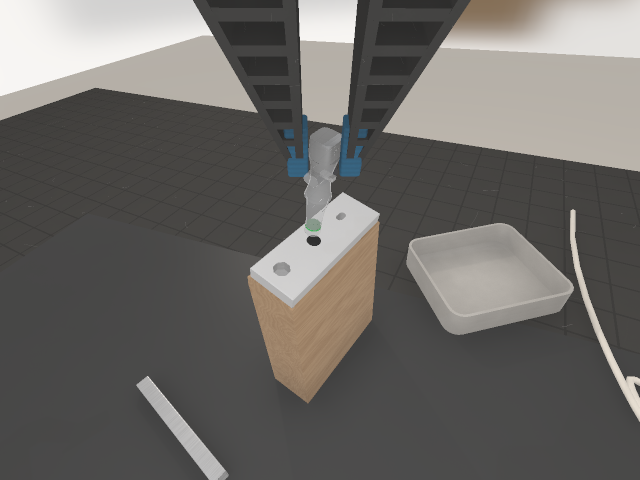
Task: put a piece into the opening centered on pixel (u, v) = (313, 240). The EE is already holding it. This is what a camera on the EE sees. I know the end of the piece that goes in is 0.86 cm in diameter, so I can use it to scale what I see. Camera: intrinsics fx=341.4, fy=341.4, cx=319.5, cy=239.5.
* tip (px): (312, 231)
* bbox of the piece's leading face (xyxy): [304, 225, 319, 236]
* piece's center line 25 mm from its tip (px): (317, 196)
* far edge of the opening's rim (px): (314, 235)
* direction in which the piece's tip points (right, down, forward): [-0.12, 0.66, 0.74]
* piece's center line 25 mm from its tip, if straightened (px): (317, 196)

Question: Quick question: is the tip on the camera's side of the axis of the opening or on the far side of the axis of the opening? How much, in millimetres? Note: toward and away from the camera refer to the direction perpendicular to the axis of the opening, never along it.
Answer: 11.8 mm to the camera's side
